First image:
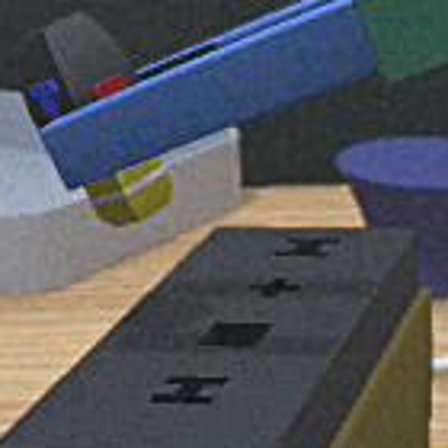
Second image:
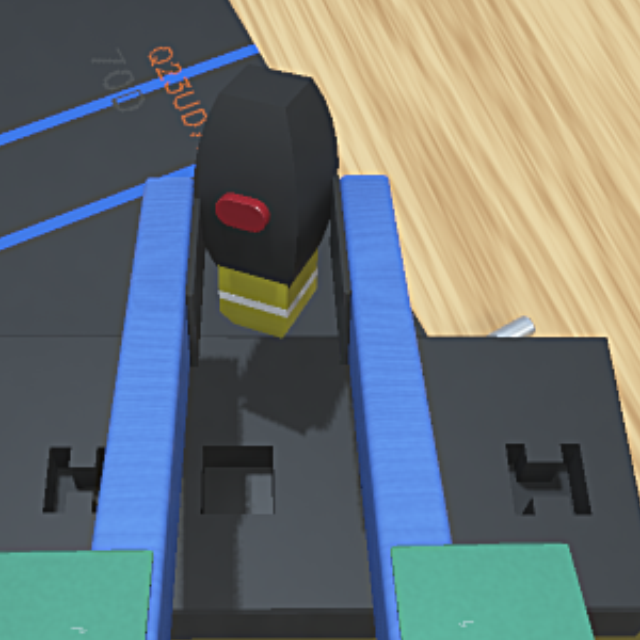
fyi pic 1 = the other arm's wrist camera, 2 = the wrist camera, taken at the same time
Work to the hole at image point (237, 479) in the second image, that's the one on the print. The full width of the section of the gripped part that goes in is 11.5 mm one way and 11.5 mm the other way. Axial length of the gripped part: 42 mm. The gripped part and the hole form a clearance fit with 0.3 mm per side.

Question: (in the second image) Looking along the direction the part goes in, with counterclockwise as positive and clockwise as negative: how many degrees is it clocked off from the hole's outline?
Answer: -25.6°
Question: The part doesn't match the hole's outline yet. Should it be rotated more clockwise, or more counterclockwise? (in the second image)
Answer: It should be rotated more counterclockwise.
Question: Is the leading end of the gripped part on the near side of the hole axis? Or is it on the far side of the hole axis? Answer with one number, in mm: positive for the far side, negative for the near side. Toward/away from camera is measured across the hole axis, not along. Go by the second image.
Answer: 18.7
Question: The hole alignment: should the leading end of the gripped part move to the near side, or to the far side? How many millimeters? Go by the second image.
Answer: Near side, 18.7 mm
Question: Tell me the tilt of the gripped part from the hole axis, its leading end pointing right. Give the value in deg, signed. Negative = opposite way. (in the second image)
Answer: 1.7
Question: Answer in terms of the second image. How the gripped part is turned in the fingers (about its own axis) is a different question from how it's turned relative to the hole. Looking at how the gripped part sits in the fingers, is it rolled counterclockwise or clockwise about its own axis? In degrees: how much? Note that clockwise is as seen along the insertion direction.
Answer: Clockwise, 25.6 deg
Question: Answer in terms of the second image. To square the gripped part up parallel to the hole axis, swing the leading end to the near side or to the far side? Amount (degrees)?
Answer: Far side, 19.7 deg
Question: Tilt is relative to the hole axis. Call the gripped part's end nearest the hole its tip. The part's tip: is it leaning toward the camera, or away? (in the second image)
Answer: toward
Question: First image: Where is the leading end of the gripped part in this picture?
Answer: [142, 215]
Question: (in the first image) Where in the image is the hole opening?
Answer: [234, 334]
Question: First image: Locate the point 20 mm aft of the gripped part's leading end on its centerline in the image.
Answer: [98, 125]
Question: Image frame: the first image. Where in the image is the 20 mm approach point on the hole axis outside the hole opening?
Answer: [224, 237]
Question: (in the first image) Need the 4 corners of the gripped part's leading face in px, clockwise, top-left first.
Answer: [115, 227], [144, 209], [169, 203], [140, 221]
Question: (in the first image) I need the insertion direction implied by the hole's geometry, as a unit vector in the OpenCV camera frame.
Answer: [0.10, 0.87, 0.48]
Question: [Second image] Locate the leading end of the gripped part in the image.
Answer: [269, 315]
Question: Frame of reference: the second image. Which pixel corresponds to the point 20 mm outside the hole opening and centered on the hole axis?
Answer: [237, 430]
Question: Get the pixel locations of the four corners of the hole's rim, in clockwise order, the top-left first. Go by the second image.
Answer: [202, 445], [273, 445], [274, 514], [200, 514]
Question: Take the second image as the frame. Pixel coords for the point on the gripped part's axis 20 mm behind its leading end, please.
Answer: [268, 213]
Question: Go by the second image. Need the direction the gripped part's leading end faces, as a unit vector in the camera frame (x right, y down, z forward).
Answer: [0.01, 0.81, 0.59]
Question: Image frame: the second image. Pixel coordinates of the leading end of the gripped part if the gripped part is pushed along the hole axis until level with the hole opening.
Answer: [267, 379]
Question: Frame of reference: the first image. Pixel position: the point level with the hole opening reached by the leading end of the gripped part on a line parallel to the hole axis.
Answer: [156, 322]
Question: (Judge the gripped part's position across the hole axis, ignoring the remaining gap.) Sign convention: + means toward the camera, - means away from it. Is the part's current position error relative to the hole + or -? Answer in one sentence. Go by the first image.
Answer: The error is -.
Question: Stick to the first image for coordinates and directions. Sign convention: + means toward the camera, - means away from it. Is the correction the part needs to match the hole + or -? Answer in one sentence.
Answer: The correction is +.
